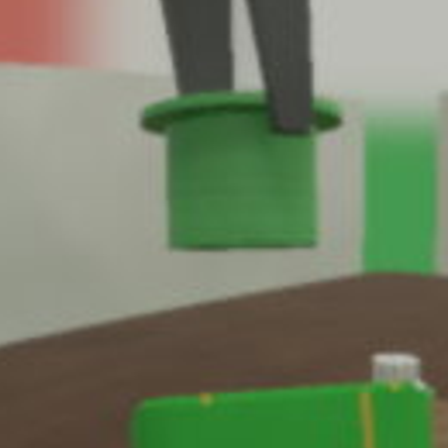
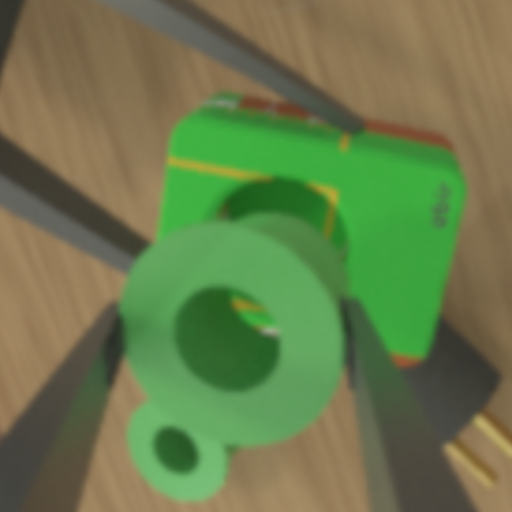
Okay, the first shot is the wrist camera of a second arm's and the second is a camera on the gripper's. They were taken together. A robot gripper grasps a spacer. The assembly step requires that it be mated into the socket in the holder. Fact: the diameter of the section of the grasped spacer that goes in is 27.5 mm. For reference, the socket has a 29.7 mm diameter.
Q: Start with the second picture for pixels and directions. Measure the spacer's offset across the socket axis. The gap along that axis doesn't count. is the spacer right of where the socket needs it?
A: yes
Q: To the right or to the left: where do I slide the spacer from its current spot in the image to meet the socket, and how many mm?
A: To the left, 2.2 mm
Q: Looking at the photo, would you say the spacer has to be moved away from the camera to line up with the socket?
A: Yes
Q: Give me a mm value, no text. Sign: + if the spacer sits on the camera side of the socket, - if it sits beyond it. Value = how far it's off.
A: 2.5
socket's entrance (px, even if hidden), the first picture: [269, 399]
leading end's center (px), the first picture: [242, 247]
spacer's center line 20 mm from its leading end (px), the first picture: [241, 139]
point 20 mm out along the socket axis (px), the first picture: [260, 287]
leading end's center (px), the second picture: [275, 287]
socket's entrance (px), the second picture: [277, 247]
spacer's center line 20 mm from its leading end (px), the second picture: [236, 328]
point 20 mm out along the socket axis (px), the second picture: [265, 280]
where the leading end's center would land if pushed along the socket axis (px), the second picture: [290, 240]
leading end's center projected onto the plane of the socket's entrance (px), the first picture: [254, 401]
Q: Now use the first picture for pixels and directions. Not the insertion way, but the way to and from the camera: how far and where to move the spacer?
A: 2.1 mm closer to the camera
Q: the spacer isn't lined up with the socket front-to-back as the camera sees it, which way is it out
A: back, away from the camera
